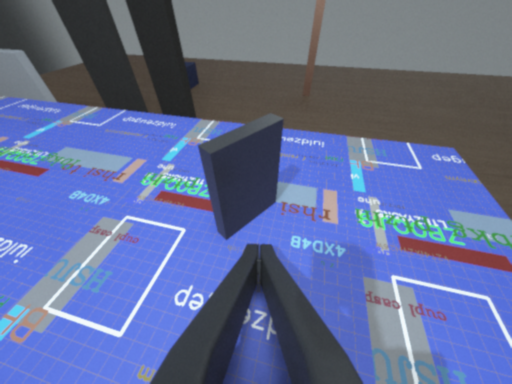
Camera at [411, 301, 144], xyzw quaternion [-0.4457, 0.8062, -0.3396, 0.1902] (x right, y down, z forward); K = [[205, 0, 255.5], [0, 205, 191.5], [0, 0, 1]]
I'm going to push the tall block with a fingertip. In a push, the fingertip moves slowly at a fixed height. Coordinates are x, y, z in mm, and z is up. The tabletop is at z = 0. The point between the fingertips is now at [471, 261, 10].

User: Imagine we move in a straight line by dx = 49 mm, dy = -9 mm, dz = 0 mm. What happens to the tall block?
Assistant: It slides, and turns clockwise by about 40° (seen from above).

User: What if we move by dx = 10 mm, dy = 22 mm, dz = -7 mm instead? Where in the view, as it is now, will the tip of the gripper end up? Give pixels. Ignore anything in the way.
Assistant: [225, 266]
